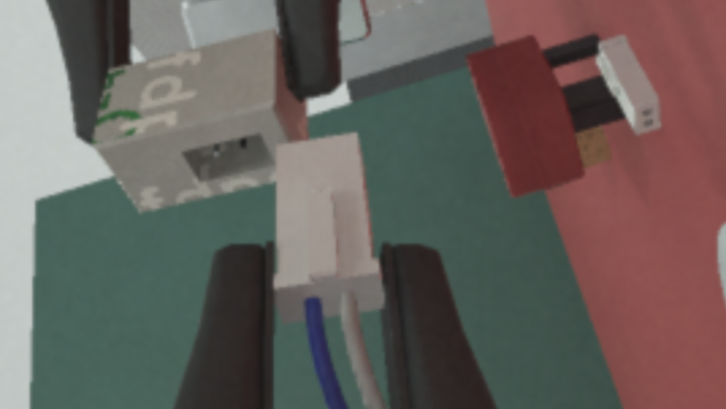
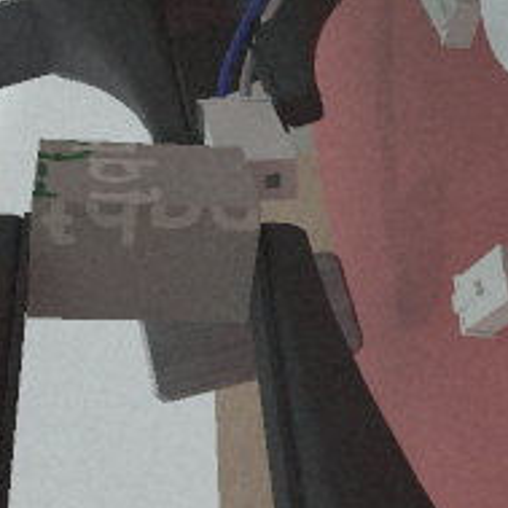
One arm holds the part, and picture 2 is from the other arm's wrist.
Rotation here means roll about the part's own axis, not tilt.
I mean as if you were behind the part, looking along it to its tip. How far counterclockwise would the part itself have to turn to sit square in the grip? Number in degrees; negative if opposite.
-13
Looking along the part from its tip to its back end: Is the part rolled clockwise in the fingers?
Yes
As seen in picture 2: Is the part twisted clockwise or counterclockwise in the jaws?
Clockwise
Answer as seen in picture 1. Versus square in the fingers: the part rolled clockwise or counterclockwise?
Counterclockwise
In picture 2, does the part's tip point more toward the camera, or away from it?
Toward
